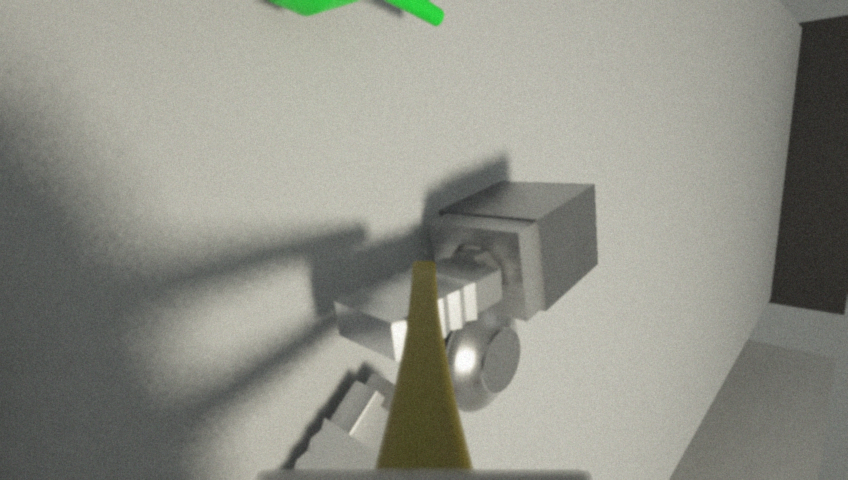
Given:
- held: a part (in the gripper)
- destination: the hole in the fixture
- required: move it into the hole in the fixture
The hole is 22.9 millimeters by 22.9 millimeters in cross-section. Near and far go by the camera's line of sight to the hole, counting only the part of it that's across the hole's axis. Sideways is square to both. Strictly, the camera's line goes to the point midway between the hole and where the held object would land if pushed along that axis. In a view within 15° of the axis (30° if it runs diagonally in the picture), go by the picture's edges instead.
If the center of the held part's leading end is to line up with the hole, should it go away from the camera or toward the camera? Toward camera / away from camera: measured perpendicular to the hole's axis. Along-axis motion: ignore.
Away
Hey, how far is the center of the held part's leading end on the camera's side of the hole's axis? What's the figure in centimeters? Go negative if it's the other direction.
0.5
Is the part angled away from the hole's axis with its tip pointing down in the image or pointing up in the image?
Down
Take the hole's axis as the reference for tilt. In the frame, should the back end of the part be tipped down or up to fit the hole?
down
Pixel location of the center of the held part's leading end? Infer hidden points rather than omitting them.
(481, 273)
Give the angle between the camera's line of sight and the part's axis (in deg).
43°
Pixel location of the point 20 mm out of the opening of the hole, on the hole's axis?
(440, 292)
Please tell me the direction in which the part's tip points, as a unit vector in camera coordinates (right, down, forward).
[0.70, -0.25, 0.67]
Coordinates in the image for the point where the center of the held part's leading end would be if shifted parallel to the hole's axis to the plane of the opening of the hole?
(483, 271)
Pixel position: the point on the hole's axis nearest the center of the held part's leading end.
(470, 272)
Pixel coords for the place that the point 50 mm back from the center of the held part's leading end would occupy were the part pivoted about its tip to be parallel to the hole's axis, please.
(391, 333)
